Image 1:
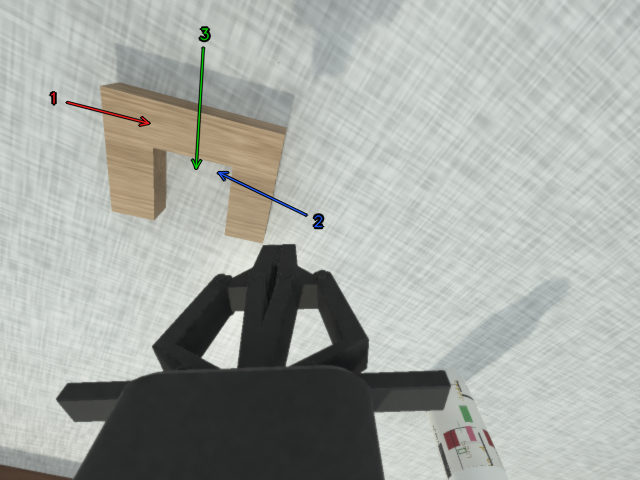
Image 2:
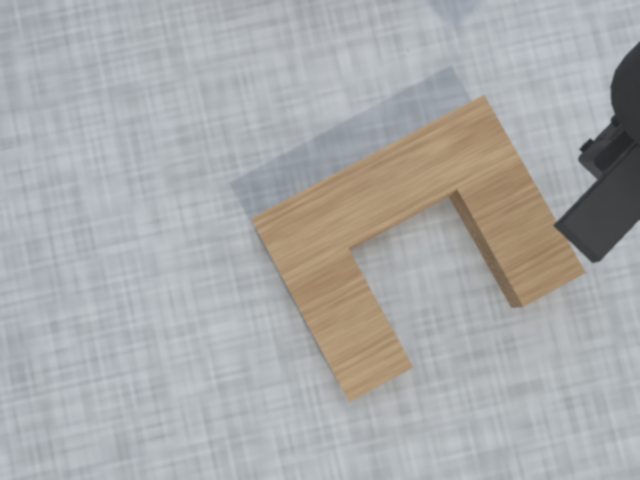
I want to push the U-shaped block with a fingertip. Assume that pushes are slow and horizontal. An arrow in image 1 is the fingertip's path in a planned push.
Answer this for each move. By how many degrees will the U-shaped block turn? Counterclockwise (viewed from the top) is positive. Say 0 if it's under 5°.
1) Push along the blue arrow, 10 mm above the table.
0
